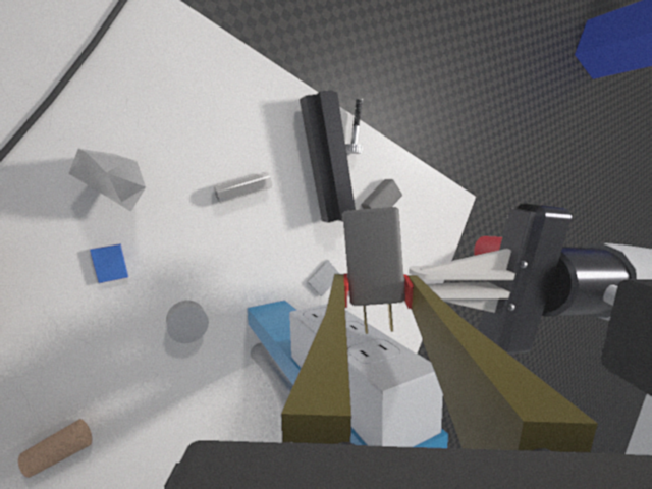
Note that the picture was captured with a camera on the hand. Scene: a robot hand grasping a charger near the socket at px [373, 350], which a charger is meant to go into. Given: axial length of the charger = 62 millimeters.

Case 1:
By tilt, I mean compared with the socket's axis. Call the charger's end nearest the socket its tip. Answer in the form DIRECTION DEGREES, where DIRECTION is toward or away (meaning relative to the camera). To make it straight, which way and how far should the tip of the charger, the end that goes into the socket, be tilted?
away 7.4

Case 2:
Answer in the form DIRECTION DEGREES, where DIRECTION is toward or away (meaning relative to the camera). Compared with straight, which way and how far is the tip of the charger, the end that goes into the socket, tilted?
toward 7.4

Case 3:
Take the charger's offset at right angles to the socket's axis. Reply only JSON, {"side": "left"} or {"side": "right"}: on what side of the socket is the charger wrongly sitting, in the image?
{"side": "right"}

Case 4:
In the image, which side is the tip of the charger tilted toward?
Right

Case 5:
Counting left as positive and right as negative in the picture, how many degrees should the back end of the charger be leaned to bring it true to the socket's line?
-4.4°

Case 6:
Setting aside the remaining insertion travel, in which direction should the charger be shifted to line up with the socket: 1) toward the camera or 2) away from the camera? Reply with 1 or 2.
2

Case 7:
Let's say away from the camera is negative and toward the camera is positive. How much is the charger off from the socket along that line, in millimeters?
+13 mm

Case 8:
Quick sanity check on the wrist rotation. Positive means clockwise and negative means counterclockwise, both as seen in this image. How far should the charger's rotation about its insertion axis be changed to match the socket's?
-30.3°

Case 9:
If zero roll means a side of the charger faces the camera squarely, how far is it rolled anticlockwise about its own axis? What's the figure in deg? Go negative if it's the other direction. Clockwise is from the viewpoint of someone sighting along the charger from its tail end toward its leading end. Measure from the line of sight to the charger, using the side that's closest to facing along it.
+4.9

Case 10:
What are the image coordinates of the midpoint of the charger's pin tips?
[378, 331]

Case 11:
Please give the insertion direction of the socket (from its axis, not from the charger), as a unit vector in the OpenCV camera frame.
[0.03, 0.98, 0.20]

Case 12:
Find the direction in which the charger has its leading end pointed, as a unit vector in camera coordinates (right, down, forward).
[0.08, 0.99, 0.06]

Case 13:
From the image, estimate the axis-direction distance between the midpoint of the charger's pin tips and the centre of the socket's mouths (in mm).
18 mm

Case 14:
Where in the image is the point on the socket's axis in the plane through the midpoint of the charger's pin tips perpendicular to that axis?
[373, 320]

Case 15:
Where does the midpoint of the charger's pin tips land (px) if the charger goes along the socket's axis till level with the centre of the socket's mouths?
[378, 363]

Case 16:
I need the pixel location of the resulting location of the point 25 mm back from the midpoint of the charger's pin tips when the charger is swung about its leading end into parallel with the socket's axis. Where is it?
[379, 283]
